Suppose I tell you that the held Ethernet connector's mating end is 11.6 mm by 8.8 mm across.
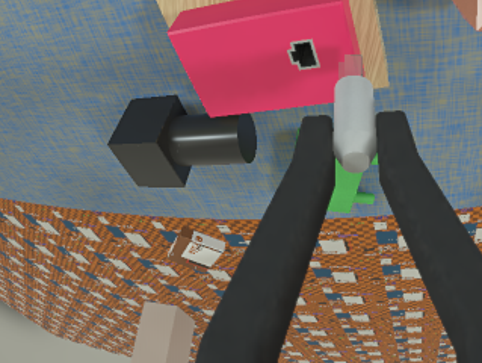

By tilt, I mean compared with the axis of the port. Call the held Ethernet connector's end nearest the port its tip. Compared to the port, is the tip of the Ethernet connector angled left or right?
Left.
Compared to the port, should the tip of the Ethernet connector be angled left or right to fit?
Right.
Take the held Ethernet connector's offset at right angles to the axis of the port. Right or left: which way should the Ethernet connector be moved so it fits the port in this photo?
left
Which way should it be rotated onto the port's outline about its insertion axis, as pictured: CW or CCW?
CCW
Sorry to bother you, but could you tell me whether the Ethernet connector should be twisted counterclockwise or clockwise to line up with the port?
Counterclockwise
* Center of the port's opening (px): [305, 54]
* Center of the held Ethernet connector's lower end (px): [353, 66]
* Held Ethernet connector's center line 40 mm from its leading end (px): [355, 144]
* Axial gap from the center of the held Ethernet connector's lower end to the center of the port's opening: 8 mm
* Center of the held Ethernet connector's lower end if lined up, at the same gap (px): [302, 67]
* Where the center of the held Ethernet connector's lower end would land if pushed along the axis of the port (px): [353, 53]
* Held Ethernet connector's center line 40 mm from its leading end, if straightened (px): [350, 145]
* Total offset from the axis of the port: 19 mm
